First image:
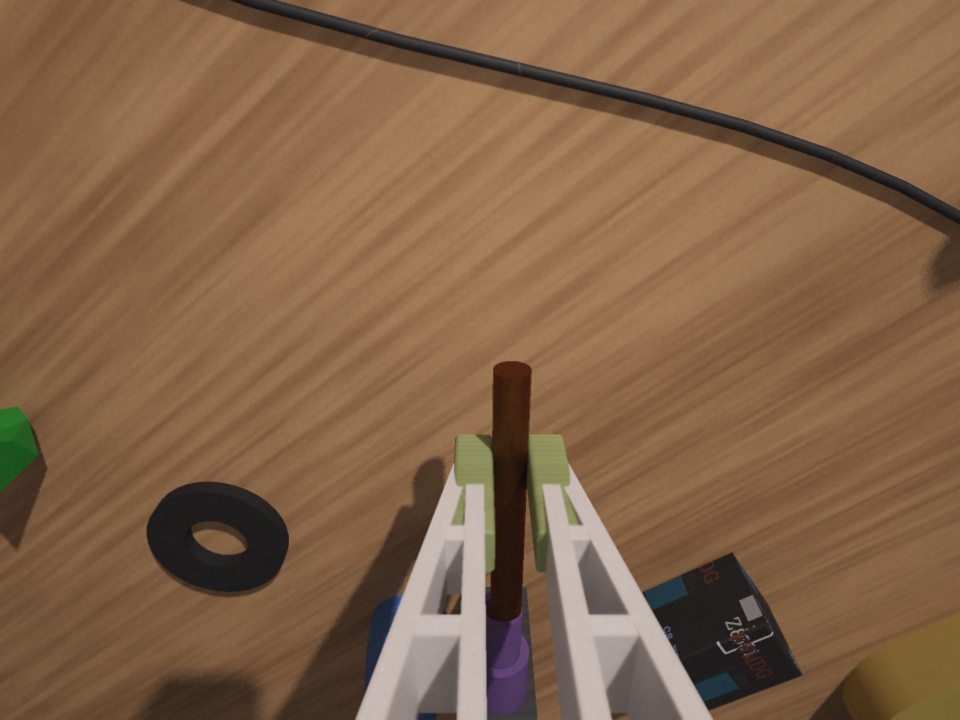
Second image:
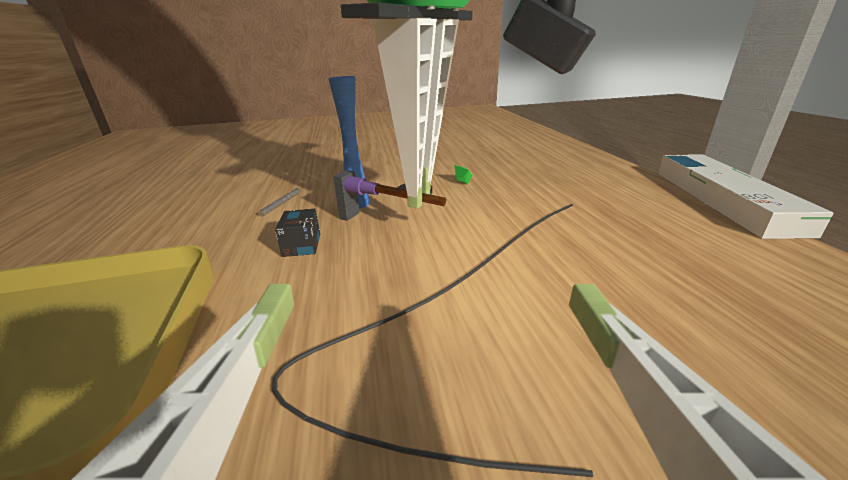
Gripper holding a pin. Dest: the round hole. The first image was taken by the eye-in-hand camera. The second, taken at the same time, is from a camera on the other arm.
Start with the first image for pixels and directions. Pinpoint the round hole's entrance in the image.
[500, 608]
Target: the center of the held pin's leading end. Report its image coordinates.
[506, 608]
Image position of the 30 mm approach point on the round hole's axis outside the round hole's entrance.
[503, 505]
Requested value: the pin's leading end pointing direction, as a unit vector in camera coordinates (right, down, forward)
[0.00, 0.89, 0.45]
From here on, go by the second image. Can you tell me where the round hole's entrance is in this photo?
[377, 189]
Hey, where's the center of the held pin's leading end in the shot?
[378, 188]
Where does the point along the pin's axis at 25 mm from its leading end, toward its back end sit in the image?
[404, 193]
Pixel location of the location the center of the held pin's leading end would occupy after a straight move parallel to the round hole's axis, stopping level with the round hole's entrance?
[376, 187]
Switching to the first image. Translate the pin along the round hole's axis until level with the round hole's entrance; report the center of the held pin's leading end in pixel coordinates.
[505, 613]
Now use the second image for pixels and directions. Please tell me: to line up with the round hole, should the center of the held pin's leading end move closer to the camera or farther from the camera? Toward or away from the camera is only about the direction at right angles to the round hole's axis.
farther
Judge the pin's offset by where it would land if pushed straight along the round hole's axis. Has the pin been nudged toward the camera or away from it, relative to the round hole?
Toward it
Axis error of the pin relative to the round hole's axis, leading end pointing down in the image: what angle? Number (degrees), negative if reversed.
-2
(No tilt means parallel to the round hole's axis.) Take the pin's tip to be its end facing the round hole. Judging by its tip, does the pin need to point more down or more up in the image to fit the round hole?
down
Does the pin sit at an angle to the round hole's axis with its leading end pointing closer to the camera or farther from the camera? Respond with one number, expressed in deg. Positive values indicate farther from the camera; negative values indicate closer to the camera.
-1
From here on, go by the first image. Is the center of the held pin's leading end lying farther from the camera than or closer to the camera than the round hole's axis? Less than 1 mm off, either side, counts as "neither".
closer
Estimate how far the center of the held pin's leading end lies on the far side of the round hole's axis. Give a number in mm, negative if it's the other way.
-1.4
